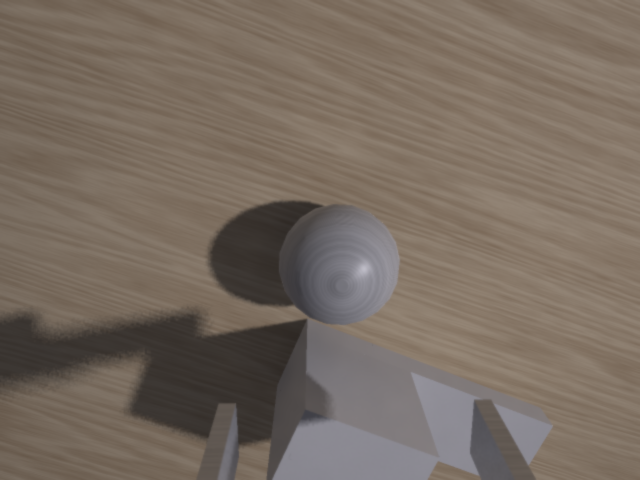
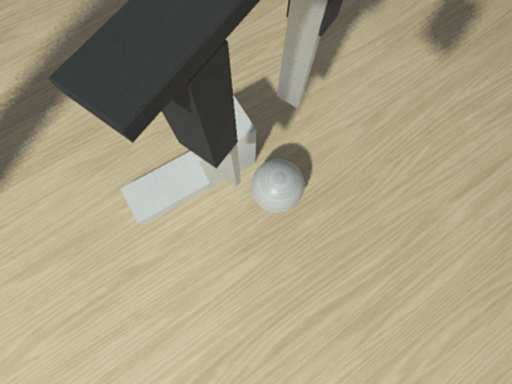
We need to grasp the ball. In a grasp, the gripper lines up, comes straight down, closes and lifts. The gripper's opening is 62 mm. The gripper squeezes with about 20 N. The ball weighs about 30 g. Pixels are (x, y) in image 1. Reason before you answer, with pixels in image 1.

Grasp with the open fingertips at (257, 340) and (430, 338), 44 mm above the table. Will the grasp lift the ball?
Way in: clear.
Between the pads: nothing. They close 2 mm short of it.
Answer: No
